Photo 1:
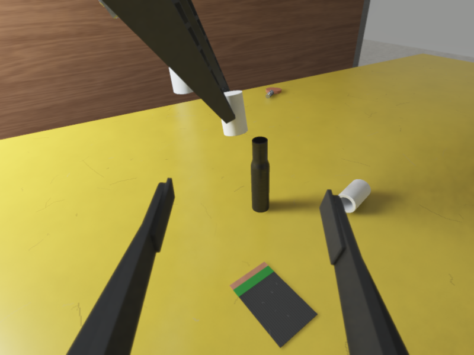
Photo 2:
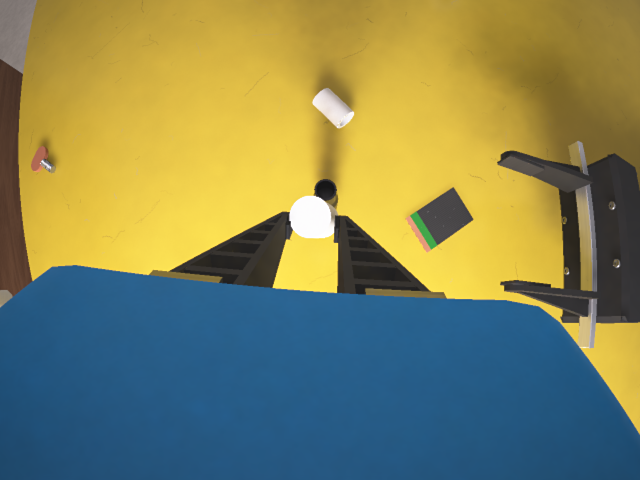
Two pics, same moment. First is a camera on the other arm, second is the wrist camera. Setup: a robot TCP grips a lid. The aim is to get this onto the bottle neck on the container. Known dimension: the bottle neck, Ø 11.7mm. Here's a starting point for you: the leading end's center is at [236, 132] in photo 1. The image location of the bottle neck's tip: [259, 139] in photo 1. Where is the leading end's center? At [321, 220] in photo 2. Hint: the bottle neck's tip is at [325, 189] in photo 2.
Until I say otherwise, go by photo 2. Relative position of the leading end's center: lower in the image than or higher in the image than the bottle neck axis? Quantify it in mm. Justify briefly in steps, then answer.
Leading end at [321, 220], bottle neck at [325, 189]
Gap along the axis ≈ 6.7 mm
Pushed straight on, it lands at [321, 221]
Its miss has a component of 32.3 px toward the bottom of the picture
Scale that way ≈ 1.91 px/mm
Offset = 32.3 / 1.91 = 16.9 mm
So: 16.9 mm lower

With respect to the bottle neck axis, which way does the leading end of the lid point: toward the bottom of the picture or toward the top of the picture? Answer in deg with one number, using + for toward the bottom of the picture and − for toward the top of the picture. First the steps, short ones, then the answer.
Leading end at [321, 220]
20 mm back along its center line: [313, 217]
If it were straight, that would be at [320, 213]
The difference has a component of 4.2 px toward the bottom of the picture
At about 2.3 px/mm, that's 4.2 / 2.3 = 1.8 mm
Its upper end leans asin(1.8 / 20) = 5° that way, so its leading end points toward the top of the picture
So: -5
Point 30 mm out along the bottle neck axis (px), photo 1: [259, 99]
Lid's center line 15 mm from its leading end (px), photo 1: [232, 111]
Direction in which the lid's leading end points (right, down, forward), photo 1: [0.16, 0.89, 0.44]
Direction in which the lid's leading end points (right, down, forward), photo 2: [0.19, -0.03, 0.98]
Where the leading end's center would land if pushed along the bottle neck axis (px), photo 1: [236, 140]
